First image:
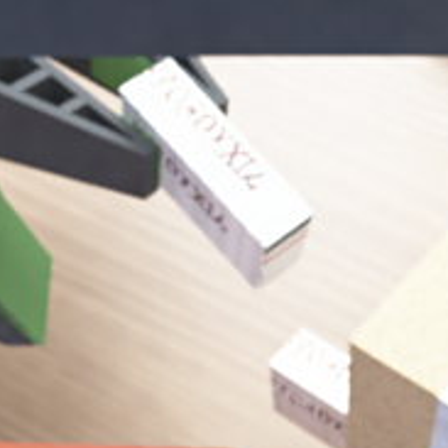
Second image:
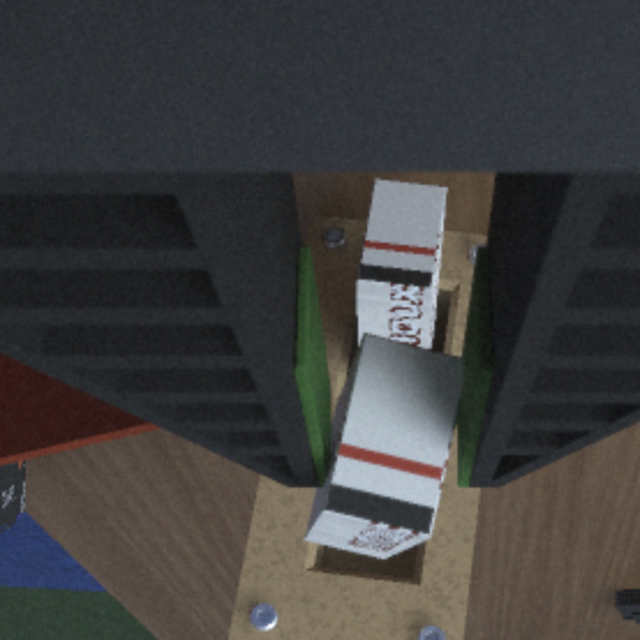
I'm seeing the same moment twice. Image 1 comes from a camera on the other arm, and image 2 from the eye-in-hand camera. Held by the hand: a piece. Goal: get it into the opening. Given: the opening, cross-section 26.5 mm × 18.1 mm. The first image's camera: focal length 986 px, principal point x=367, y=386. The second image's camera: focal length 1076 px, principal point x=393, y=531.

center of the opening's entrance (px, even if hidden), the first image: x=408, y=356
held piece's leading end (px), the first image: x=284, y=254
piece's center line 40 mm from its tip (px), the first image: x=159, y=118
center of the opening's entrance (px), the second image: x=373, y=502
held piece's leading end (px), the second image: x=359, y=483
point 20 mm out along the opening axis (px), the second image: x=373, y=455
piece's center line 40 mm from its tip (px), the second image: x=392, y=441
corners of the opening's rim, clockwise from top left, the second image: x=336, y=432, x=431, y=444, x=413, y=576, x=313, y=563
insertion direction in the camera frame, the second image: [-0.01, 0.36, 0.93]
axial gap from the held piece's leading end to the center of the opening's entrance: 0.031 m
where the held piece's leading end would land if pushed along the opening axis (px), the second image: x=362, y=553
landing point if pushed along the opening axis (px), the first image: x=410, y=329
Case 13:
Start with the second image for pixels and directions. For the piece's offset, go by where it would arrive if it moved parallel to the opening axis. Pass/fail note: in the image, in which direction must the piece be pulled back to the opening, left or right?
Right
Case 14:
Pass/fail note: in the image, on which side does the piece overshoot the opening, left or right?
Left
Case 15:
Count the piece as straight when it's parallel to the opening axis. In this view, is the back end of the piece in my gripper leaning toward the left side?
No
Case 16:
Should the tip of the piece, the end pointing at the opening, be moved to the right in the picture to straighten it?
Yes
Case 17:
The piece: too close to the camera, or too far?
Too close
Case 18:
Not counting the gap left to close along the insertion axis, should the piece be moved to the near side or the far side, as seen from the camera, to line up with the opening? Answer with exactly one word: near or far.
far
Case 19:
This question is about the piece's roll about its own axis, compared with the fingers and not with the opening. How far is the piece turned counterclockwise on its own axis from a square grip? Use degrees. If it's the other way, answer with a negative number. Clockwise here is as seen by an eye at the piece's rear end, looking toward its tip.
-13
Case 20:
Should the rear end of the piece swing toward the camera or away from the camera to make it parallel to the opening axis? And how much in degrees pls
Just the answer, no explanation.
away, 17 deg
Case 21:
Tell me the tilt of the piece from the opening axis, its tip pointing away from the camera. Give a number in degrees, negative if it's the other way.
17
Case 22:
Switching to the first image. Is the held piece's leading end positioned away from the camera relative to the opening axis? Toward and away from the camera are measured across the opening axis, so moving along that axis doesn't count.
no
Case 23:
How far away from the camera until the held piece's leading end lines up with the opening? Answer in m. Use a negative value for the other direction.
0.009
